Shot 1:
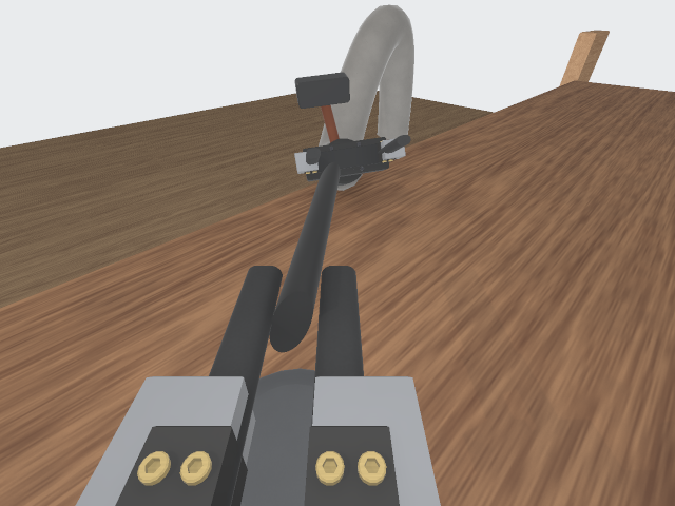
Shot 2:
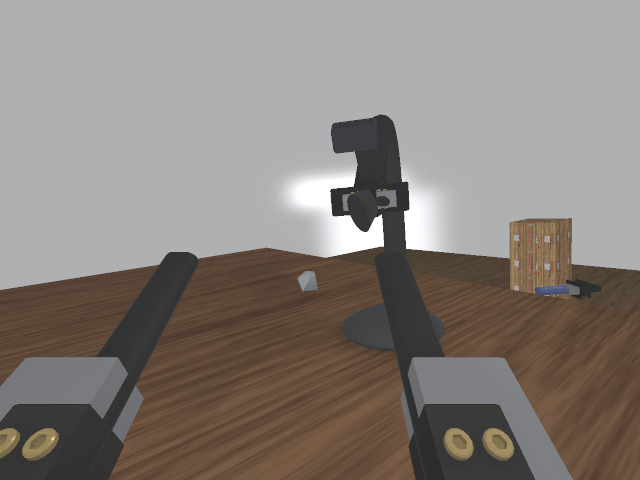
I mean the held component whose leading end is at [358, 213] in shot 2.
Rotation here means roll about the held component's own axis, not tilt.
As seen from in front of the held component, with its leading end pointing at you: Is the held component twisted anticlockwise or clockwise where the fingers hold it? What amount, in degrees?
Anticlockwise, 20 degrees
